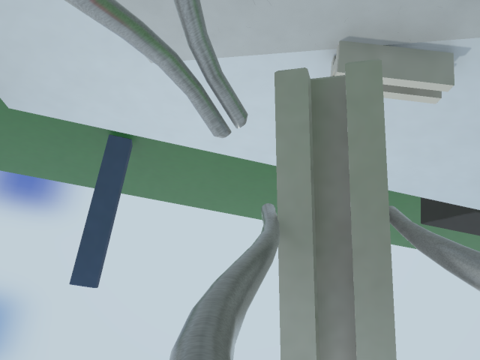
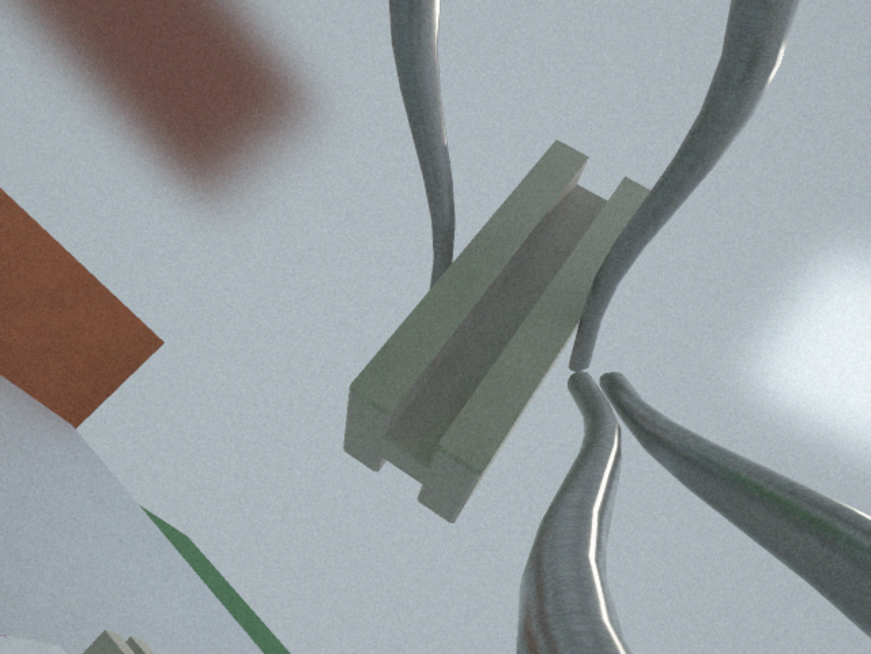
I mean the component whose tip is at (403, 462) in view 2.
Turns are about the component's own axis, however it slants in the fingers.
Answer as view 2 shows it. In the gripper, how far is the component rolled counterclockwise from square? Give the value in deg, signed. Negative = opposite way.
-17

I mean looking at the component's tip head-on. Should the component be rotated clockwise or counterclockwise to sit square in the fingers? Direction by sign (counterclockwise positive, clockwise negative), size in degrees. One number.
17

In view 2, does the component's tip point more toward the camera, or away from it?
toward
